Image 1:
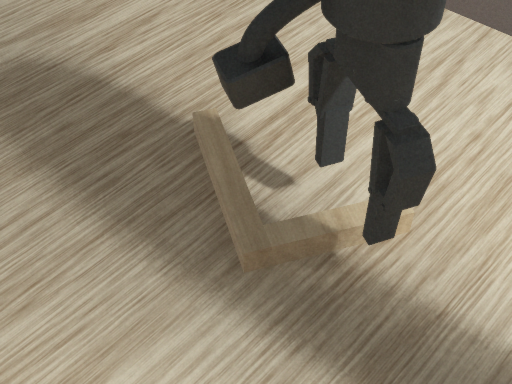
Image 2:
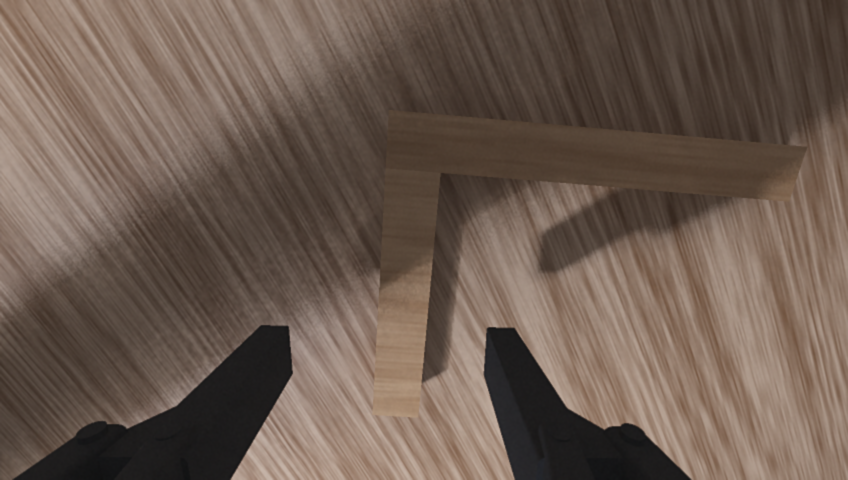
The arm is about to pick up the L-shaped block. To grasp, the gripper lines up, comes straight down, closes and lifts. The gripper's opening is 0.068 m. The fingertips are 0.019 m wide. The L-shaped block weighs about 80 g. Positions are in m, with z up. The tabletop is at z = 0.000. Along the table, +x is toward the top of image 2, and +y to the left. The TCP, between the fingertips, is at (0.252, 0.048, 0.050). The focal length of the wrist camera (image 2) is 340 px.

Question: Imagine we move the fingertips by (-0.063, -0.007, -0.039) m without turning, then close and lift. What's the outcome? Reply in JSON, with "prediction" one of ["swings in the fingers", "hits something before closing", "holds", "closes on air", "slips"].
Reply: {"prediction": "closes on air"}
